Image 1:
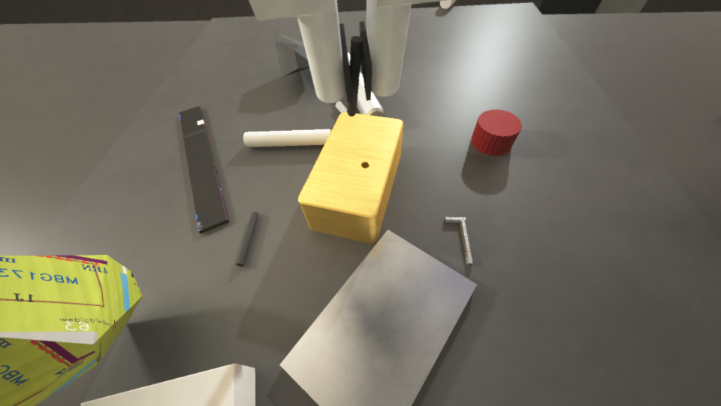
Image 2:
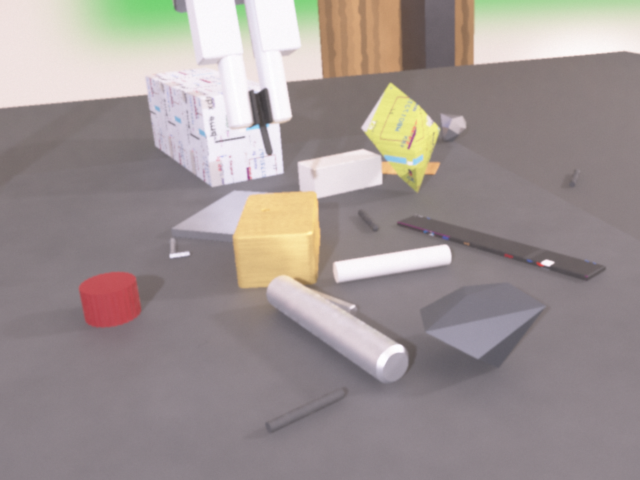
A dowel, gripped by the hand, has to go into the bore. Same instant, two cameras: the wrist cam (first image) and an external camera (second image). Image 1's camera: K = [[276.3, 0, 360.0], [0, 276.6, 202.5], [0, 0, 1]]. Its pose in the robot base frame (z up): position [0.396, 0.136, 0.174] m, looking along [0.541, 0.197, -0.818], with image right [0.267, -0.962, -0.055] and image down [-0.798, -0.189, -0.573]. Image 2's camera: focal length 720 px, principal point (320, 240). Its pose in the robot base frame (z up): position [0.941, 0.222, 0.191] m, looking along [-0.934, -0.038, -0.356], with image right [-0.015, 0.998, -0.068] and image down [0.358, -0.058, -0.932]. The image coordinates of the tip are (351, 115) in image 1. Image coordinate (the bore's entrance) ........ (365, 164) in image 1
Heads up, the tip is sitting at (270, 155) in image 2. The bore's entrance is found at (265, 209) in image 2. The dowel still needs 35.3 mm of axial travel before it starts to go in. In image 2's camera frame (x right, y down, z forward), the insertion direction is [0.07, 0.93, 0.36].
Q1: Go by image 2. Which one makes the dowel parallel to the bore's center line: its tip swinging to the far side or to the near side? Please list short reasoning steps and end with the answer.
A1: If it were straight, the dowel would be seen about 76° from end-on
It's seen about 79° from end-on
Its back end leans 79 - 76 = 3° to the far side, so its tip points to the near side
So: far side
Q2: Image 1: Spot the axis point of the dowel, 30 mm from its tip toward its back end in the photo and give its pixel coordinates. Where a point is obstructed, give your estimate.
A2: (355, 60)
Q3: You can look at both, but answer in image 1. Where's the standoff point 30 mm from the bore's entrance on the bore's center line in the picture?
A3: (363, 125)
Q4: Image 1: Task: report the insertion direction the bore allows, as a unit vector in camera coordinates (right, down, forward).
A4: [0.06, 0.57, 0.82]
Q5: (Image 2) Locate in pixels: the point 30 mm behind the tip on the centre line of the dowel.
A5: (258, 107)
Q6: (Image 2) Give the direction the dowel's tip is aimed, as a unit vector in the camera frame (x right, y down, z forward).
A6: [0.22, 0.92, 0.31]
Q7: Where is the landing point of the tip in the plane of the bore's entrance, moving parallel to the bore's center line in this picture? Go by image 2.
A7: (275, 209)
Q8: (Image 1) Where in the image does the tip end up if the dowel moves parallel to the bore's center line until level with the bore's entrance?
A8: (356, 162)
